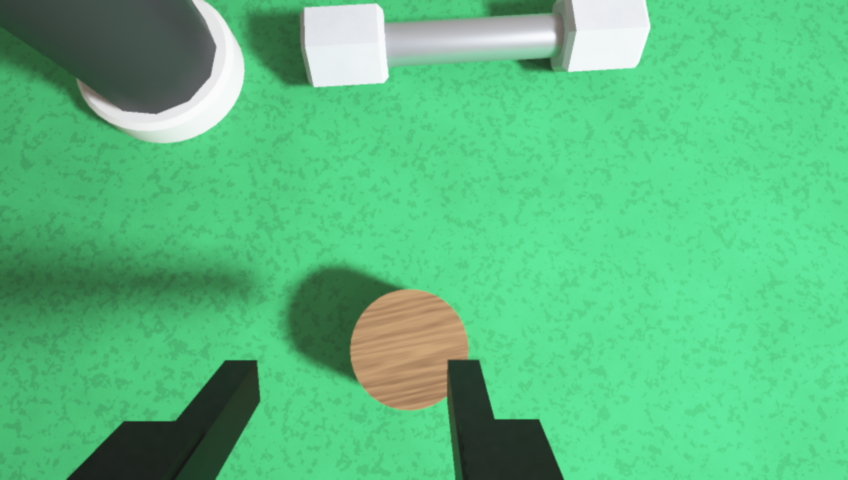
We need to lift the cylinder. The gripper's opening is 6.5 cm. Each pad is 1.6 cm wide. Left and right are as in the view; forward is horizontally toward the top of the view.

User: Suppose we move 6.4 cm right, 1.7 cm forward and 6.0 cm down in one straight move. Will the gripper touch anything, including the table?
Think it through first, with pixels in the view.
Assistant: Path of the gripper's tip: [353, 380] to [505, 332]
Height above the table: 9.5 cm to 3.5 cm
After 8.2 cm, a finger hits the cylinder at [403, 351].
Answer: Yes.
